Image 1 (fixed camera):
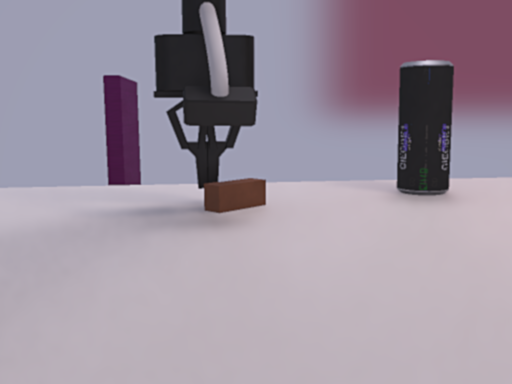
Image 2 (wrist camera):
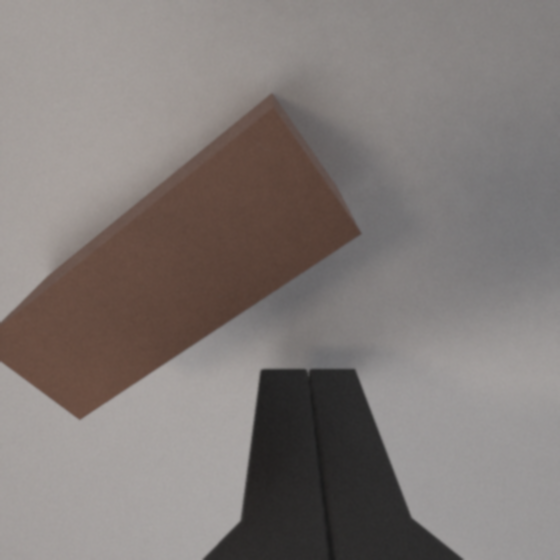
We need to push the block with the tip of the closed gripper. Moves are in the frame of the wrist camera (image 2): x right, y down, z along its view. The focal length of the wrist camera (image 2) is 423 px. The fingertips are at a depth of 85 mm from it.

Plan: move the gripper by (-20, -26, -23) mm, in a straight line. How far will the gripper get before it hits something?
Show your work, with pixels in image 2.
Path of the gripper's tip: (306, 407) to (179, 273)
Height above the table: 15 mm to 23 mm
After 16 mm, a finger hits the block at (204, 336).
Answer: About 16 mm
